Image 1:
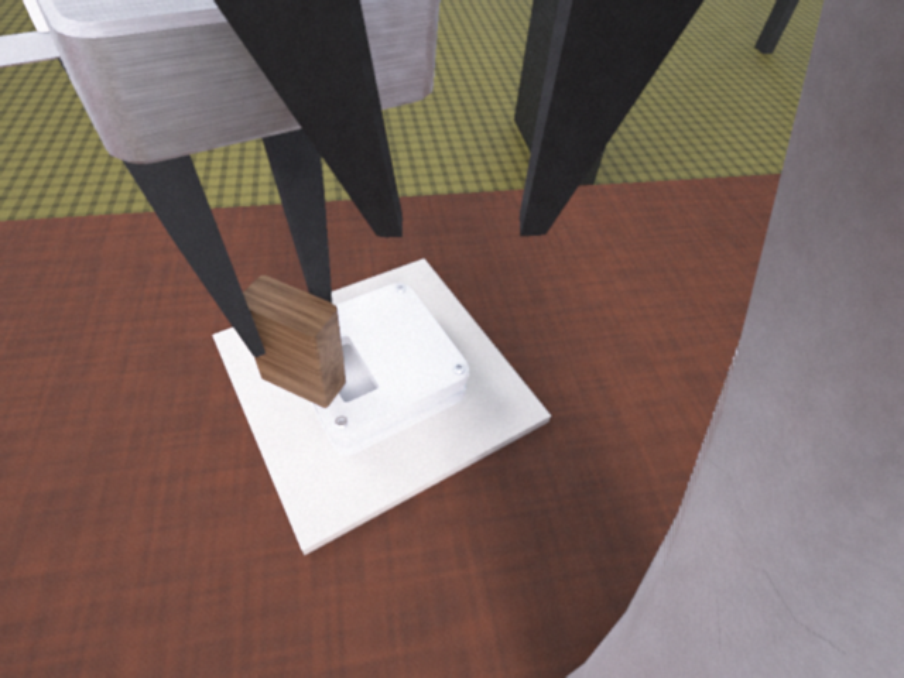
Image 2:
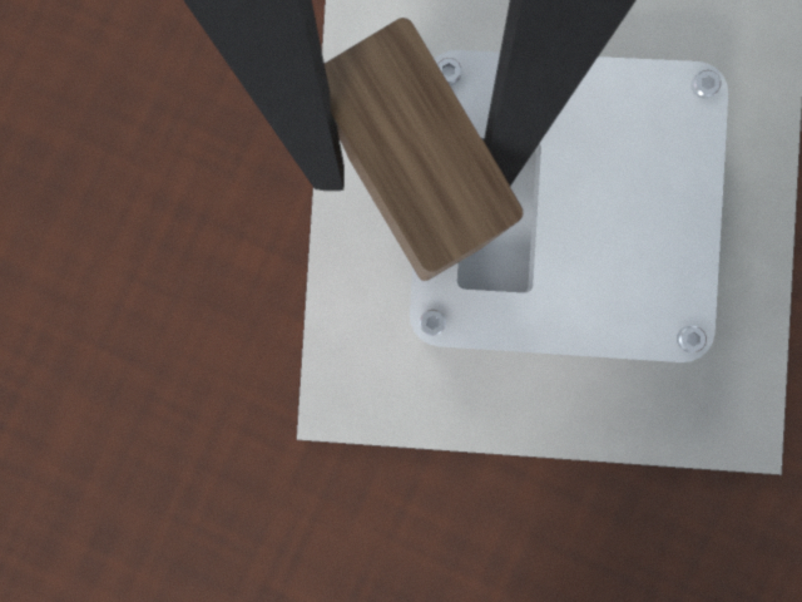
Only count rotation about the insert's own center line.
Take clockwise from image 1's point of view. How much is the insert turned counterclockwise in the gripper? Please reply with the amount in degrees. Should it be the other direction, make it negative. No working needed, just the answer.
30

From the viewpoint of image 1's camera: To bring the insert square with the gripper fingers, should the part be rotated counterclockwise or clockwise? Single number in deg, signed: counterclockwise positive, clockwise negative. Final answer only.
-30

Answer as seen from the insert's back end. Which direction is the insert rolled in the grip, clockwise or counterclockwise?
counterclockwise
